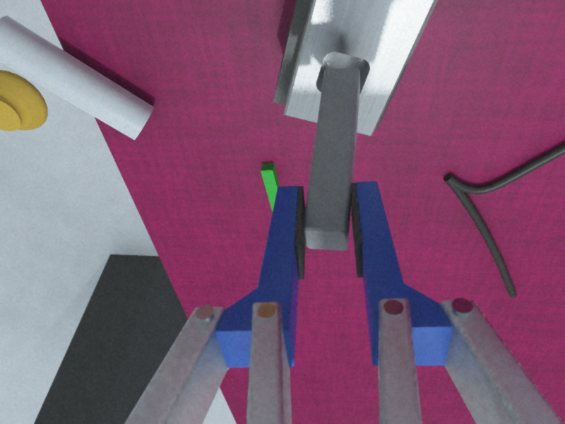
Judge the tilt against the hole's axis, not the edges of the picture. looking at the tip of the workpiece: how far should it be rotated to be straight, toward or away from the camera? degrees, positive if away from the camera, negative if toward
+11°
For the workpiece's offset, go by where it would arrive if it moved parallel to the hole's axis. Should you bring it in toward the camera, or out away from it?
Out away from it
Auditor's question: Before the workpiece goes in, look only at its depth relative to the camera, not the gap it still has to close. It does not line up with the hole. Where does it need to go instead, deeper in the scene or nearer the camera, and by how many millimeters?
Deeper in the scene, 6 mm
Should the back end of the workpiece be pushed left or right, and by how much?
Right, 3°
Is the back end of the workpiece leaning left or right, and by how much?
Left, 3°
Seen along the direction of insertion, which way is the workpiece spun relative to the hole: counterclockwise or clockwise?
It's spun counterclockwise.
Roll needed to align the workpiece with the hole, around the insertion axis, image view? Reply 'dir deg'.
cw 20
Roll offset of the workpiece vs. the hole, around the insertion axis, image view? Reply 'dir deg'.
ccw 20
